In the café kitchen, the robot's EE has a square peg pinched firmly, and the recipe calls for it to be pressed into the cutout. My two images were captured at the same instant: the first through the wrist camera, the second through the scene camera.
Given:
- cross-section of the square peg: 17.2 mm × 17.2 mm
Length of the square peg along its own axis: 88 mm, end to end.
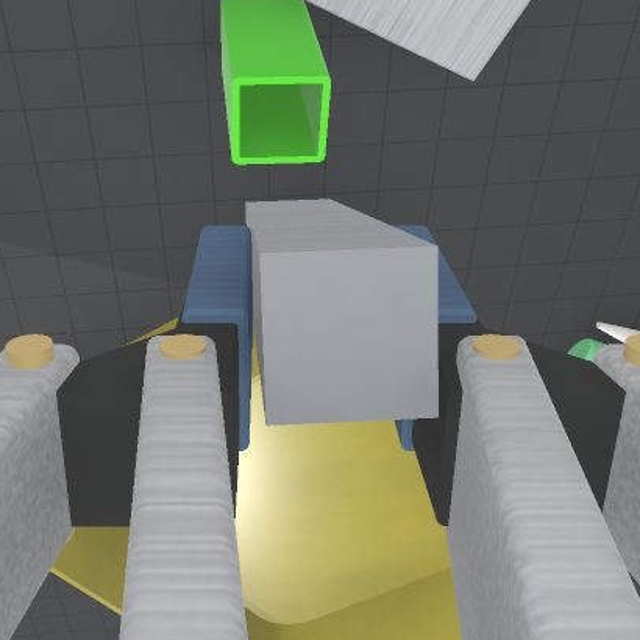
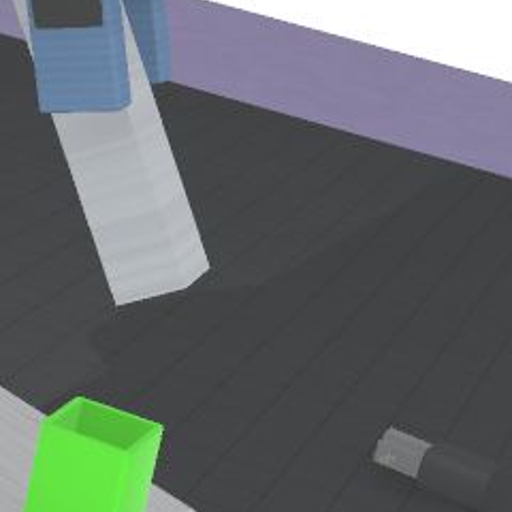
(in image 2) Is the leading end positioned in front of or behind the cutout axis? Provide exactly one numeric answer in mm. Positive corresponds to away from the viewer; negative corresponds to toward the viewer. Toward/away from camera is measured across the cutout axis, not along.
-3.8

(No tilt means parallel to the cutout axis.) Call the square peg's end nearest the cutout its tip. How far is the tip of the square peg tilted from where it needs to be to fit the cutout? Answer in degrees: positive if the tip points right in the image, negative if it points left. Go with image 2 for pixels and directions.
+31°

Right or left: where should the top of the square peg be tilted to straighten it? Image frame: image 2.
right

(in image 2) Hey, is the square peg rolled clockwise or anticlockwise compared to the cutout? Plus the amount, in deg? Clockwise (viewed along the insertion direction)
1° anticlockwise

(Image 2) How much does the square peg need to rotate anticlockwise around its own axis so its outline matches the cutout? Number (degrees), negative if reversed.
-1

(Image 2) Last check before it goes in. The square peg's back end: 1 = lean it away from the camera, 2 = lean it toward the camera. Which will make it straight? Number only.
2

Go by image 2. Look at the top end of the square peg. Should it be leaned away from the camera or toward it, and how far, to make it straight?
Toward the camera, 7 degrees

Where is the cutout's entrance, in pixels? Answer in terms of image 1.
(280, 121)

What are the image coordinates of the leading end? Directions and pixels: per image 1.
(289, 242)

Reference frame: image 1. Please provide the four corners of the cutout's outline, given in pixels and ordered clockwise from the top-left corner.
(239, 84), (323, 83), (317, 155), (239, 158)

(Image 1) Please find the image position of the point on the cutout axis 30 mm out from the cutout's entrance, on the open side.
(295, 193)

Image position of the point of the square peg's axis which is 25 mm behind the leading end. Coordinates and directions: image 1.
(298, 257)

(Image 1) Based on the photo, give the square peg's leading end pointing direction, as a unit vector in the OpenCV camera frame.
[-0.04, -0.15, 0.99]

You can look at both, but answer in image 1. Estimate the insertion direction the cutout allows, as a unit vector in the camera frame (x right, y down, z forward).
[-0.09, -0.64, 0.76]

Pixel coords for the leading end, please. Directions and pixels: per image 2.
(163, 286)

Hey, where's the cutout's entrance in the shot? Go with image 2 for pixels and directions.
(103, 424)

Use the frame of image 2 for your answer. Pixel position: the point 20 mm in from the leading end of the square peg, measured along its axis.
(135, 202)

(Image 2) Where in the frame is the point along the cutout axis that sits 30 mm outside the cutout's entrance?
(130, 304)

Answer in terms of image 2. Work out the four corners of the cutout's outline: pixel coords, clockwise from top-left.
(50, 423), (82, 400), (155, 425), (126, 450)

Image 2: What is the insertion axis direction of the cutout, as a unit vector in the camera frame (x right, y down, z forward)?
[-0.20, 0.93, 0.30]

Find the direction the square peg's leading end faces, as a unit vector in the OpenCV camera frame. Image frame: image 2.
[0.32, 0.94, 0.15]

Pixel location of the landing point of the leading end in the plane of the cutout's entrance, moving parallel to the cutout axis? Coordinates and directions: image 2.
(129, 436)

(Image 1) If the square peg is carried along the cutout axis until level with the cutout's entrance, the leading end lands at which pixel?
(271, 149)

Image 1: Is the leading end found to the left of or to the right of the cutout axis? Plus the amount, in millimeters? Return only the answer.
3.2 mm left
